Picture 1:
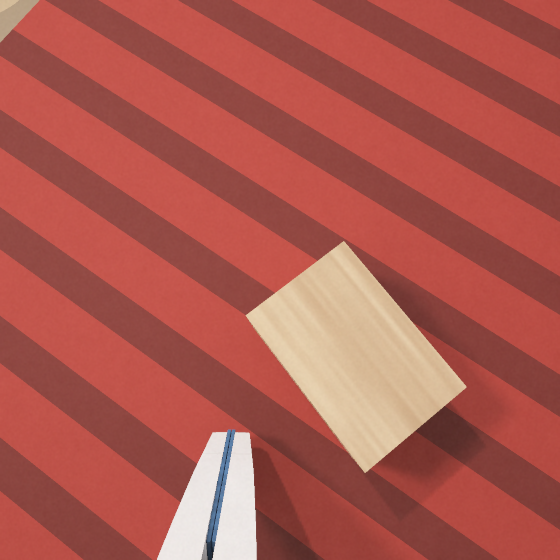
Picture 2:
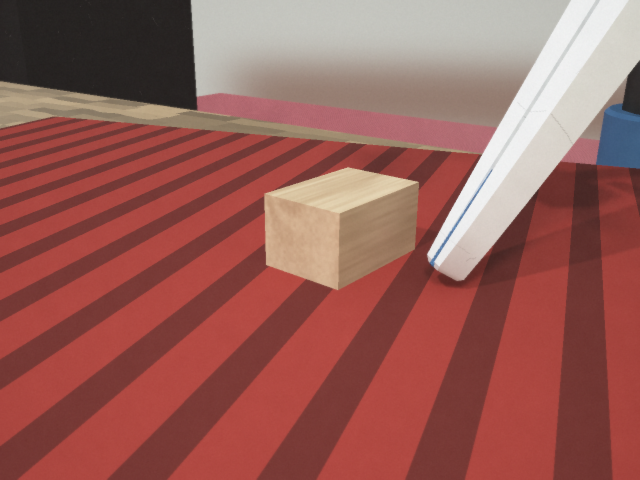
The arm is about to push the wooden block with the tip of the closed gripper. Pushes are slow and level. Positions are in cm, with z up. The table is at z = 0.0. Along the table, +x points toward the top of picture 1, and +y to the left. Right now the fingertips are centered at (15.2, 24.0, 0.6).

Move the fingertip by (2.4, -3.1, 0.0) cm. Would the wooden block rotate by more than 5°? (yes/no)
no
